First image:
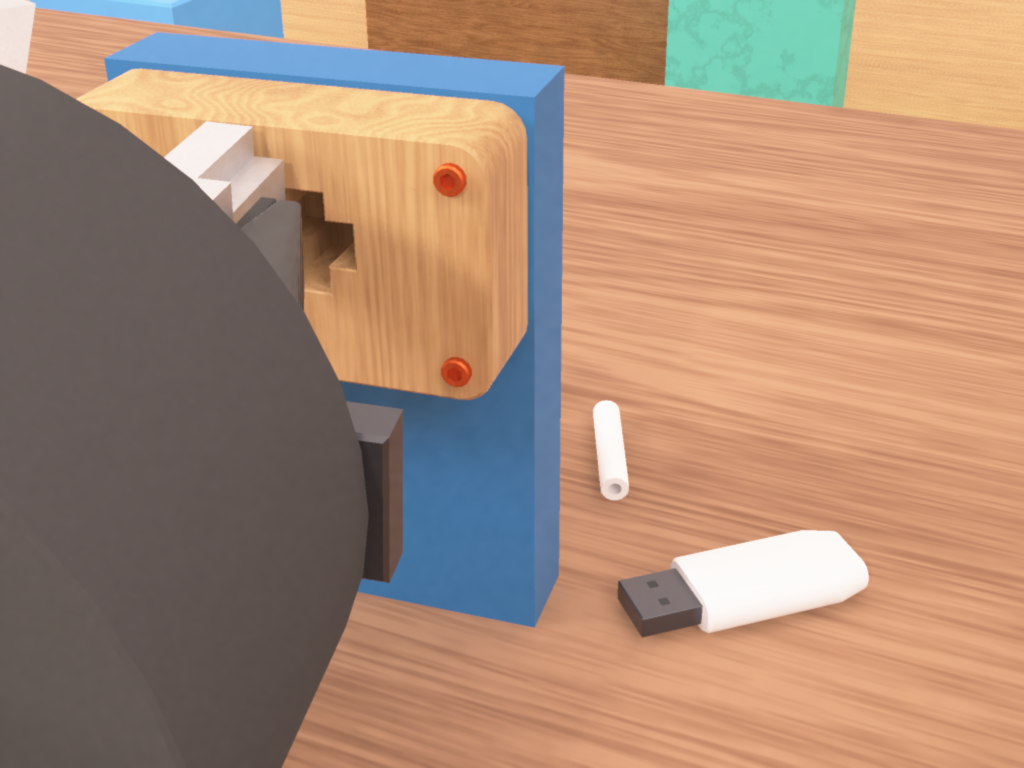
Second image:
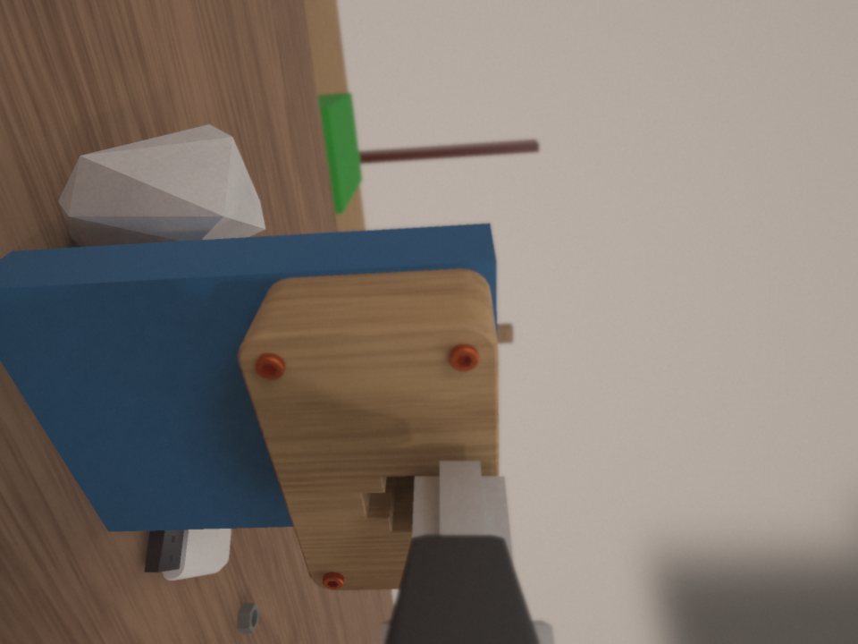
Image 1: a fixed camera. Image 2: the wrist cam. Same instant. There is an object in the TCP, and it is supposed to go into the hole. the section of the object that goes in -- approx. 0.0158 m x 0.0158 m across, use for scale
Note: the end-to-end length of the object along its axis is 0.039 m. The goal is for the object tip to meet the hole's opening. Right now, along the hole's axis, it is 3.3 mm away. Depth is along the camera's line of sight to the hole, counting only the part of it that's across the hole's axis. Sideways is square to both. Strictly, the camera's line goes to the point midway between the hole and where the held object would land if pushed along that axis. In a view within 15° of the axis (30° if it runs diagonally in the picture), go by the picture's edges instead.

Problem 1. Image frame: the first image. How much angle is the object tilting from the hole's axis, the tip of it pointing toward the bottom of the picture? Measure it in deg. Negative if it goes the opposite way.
-4

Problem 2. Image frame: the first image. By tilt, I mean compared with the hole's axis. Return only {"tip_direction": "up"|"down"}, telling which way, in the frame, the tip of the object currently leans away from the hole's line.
{"tip_direction": "up"}

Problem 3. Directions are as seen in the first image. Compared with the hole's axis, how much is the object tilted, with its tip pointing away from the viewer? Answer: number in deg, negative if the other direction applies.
5

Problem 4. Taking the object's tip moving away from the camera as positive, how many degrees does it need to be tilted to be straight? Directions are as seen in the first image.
-5°

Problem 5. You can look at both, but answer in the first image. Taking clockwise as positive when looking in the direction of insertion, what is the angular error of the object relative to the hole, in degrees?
3°

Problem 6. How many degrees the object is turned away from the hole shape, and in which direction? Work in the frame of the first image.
3° clockwise

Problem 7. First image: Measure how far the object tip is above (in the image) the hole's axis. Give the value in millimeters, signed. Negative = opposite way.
13.8
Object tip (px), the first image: [232, 176]
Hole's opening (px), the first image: [303, 241]
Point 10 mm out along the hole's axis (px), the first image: [273, 268]
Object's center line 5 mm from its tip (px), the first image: [219, 188]
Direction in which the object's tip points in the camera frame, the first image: [0.19, -0.49, 0.85]
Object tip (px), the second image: [459, 487]
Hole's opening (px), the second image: [405, 505]
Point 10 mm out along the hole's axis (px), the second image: [402, 551]
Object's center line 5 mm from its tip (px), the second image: [460, 512]
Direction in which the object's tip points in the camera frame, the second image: [0.01, -0.65, 0.76]
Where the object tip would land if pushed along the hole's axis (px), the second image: [458, 472]
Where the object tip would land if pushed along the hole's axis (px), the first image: [243, 168]

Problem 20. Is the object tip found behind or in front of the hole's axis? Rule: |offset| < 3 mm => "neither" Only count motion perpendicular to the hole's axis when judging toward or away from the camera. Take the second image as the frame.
In front

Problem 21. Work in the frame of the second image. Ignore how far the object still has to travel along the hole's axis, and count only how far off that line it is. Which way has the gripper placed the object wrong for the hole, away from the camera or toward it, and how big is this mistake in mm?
Toward the camera, 9.7 mm.
